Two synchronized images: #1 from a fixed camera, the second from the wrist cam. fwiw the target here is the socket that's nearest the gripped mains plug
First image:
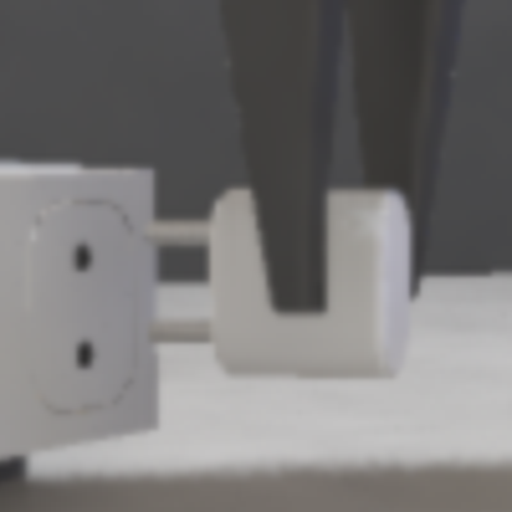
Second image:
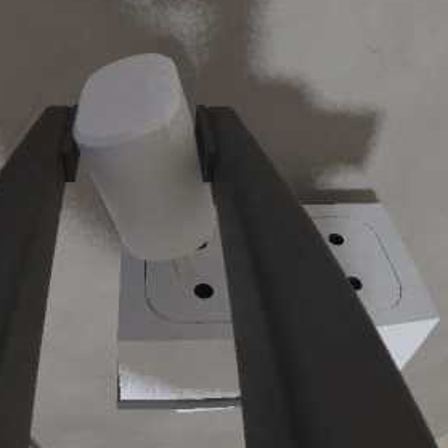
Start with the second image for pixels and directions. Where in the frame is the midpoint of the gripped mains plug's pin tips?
(184, 250)

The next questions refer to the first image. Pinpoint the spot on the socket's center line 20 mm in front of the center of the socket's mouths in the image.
(164, 311)

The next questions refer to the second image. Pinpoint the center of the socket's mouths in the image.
(200, 265)

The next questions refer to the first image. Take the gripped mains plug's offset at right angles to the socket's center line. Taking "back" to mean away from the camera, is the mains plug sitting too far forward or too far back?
too far back

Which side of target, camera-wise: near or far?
Far.

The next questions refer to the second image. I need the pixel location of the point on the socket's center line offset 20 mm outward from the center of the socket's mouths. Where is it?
(207, 215)

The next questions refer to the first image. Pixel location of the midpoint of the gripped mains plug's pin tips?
(149, 282)

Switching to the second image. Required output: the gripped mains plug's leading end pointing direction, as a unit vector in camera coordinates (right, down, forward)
[0.32, 0.76, 0.56]

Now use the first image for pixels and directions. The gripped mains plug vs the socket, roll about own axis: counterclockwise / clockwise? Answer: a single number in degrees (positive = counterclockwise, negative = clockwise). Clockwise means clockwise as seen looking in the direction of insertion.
0

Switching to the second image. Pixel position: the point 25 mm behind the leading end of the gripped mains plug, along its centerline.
(158, 180)

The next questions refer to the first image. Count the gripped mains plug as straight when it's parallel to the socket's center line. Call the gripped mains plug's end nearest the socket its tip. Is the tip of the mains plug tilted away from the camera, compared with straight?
No

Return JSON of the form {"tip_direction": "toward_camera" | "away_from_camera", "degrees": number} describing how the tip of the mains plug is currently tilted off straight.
{"tip_direction": "toward_camera", "degrees": 18}

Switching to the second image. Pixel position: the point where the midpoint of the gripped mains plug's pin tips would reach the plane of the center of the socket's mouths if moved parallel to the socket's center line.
(181, 278)

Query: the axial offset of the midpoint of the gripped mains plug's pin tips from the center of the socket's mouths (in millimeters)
12

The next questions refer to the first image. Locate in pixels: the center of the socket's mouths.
(83, 306)

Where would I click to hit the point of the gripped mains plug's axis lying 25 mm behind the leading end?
(271, 284)

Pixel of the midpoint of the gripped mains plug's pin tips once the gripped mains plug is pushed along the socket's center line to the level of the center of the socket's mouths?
(101, 279)

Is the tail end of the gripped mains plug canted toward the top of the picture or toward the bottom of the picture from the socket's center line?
Up
